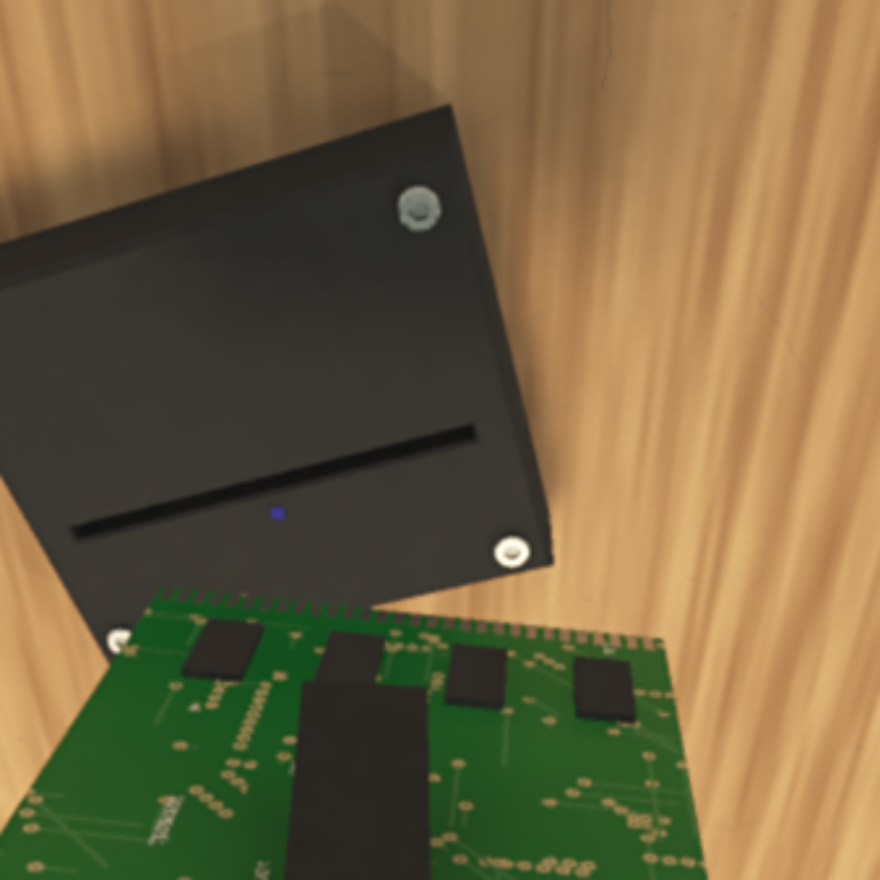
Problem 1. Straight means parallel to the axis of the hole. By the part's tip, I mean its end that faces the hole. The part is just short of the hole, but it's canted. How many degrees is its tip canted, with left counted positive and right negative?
-5°
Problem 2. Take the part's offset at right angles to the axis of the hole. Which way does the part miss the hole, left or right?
right
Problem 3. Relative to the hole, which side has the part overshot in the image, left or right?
Right
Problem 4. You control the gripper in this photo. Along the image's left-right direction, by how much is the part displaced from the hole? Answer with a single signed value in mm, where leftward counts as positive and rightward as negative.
-21 mm
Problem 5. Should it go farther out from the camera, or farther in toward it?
Farther out from the camera, 8 mm.
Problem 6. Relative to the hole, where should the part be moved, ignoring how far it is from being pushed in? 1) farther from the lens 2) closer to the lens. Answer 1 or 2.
1
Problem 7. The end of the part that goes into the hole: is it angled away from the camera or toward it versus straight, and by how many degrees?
Away from the camera, 12°
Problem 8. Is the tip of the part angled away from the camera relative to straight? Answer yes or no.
yes
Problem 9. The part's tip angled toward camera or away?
away
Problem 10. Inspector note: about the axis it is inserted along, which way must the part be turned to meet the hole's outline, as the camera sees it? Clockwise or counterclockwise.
counterclockwise
